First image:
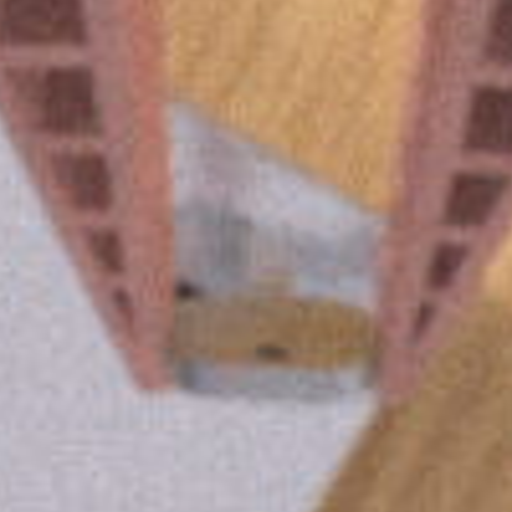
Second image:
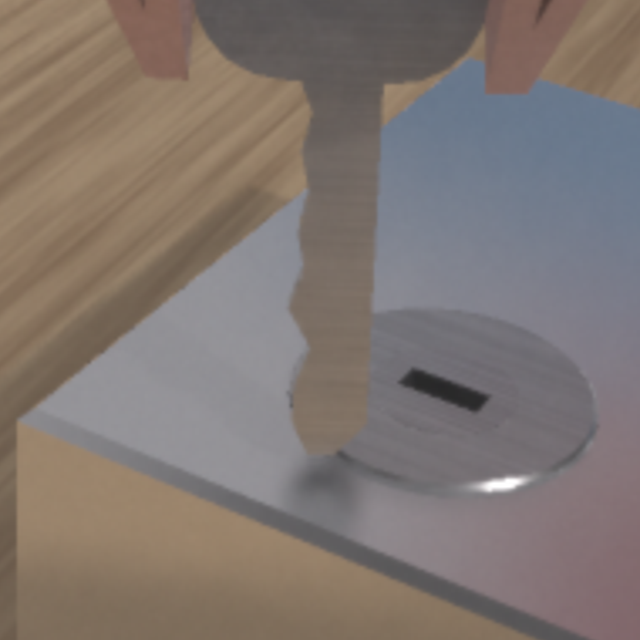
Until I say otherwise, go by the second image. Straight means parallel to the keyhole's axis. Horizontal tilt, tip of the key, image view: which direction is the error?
Right
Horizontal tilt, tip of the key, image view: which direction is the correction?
Left
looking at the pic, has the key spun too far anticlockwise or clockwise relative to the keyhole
anticlockwise
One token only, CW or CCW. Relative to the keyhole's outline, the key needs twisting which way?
CW
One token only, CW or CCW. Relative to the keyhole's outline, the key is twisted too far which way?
CCW
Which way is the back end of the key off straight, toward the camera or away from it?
Away from the camera, by 11°.
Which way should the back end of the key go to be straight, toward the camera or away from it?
Toward the camera, by 11°.
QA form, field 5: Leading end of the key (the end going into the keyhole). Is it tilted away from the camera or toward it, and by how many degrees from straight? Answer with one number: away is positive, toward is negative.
-11°
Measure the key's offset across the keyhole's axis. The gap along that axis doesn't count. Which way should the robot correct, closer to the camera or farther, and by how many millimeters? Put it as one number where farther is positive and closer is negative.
+11.0 mm
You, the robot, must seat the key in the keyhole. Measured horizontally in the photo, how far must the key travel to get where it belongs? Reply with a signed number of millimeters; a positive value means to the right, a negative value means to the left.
+10.4 mm
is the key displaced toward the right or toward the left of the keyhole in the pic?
toward the left
